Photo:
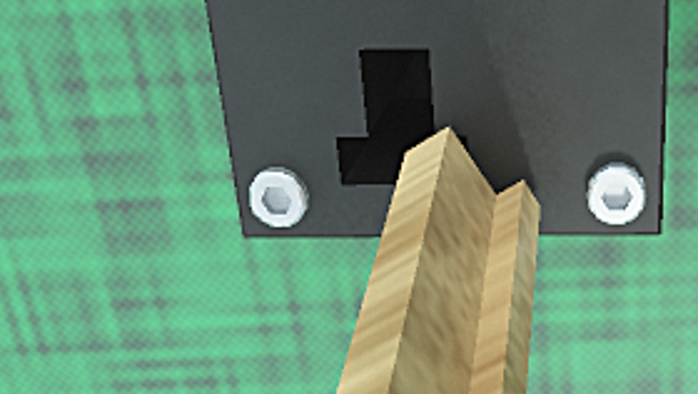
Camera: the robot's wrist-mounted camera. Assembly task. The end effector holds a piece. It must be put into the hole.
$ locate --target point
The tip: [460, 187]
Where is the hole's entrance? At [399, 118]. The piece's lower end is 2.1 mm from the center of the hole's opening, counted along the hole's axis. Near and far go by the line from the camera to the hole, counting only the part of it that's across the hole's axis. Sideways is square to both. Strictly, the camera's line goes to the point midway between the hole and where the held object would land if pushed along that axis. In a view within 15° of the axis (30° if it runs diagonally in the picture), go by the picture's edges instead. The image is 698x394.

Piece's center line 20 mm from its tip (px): [444, 271]
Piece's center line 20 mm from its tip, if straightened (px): [441, 248]
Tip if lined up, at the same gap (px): [397, 123]
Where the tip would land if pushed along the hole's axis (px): [462, 181]
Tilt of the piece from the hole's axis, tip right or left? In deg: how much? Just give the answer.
3° left
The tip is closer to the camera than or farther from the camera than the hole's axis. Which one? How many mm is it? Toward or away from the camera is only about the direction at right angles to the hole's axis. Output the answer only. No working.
3.7 mm farther
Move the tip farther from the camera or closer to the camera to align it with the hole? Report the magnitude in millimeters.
3.7 mm closer
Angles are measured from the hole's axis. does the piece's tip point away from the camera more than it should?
no
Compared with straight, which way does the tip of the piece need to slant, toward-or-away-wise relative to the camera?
Away from the camera
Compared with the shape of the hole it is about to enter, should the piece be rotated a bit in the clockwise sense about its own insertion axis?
Yes
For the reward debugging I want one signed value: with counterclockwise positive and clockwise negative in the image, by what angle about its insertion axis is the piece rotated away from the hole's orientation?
30°
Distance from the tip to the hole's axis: 10.0 mm
